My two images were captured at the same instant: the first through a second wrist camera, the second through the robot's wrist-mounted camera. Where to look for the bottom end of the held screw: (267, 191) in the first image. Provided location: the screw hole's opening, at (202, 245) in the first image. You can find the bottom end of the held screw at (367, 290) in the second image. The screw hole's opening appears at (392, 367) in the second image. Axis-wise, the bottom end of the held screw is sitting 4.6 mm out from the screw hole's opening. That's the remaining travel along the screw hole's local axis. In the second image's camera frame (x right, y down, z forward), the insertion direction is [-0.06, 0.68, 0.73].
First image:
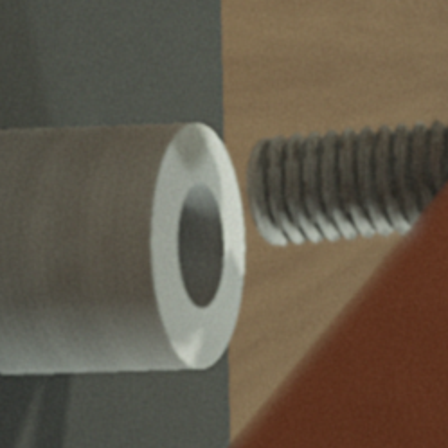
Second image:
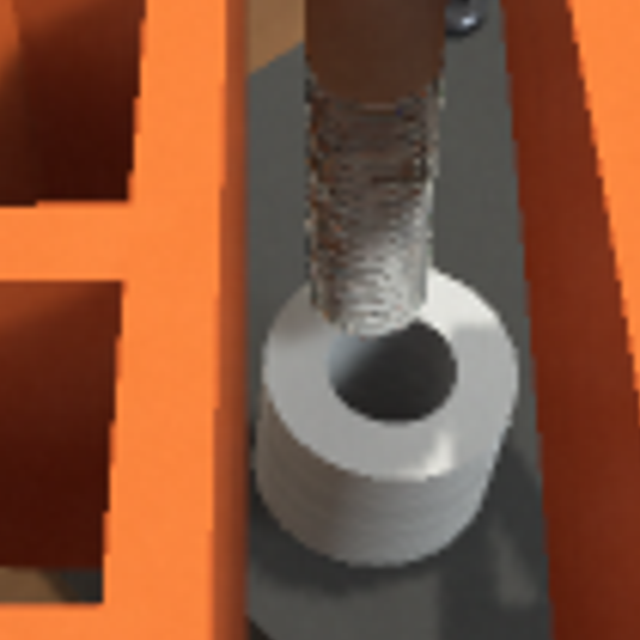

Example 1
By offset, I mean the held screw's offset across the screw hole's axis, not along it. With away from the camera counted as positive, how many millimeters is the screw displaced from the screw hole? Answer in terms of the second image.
2.7 mm
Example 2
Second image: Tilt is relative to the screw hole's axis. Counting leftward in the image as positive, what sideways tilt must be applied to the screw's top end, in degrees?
-4.8°
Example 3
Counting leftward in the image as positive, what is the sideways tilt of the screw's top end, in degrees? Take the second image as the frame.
4.8°
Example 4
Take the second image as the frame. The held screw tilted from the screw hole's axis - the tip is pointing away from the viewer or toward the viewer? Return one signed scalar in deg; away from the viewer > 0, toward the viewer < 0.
1.2
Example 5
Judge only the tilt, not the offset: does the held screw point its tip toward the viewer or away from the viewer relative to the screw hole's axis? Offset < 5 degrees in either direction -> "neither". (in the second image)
neither
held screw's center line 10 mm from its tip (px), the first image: (404, 178)
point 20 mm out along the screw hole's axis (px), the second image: (430, 192)
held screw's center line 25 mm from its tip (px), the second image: (374, 45)
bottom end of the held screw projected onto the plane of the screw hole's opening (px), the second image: (361, 327)
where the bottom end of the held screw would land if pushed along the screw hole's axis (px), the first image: (203, 193)
